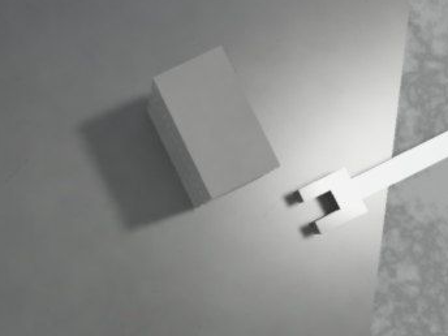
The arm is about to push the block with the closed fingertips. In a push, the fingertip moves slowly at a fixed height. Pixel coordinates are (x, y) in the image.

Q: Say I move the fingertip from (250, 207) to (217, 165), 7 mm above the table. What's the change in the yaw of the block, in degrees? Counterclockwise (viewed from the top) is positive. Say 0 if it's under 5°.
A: 0
